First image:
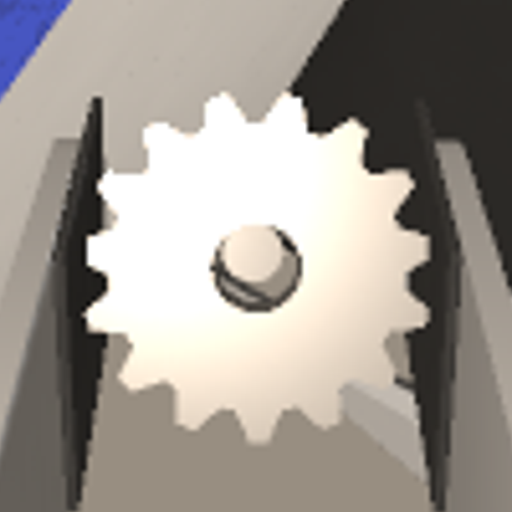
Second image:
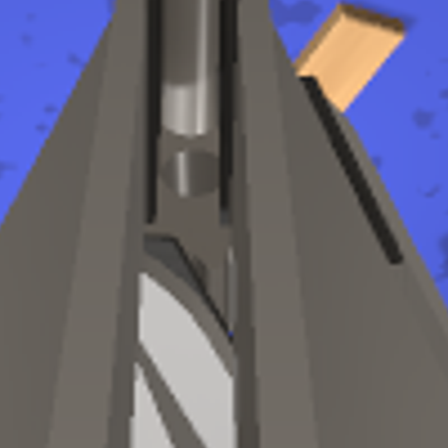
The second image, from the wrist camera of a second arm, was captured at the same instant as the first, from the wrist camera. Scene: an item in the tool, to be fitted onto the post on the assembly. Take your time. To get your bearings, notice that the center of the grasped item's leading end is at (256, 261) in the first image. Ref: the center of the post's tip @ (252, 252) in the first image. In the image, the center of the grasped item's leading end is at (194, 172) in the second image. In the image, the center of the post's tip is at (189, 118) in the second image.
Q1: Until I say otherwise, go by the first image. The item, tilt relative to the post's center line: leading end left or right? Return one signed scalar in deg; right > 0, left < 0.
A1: 5
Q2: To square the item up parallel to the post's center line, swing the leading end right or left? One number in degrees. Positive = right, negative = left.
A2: -5
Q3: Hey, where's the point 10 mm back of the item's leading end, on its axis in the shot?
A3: (256, 265)
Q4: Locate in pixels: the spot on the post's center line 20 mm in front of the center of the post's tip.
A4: (275, 261)
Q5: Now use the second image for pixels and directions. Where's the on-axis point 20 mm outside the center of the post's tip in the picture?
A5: (186, 252)
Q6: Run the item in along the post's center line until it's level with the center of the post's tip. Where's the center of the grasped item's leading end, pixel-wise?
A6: (195, 118)
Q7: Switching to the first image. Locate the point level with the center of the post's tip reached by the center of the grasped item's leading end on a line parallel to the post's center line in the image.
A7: (249, 258)
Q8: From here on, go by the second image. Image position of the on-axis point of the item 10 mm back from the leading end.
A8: (197, 232)
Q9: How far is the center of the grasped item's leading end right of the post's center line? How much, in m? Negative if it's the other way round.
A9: 0.001
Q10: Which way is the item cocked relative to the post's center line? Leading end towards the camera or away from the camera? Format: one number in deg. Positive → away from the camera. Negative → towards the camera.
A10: -5
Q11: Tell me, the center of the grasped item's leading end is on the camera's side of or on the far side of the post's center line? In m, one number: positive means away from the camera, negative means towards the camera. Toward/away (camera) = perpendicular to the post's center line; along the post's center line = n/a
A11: 0.000
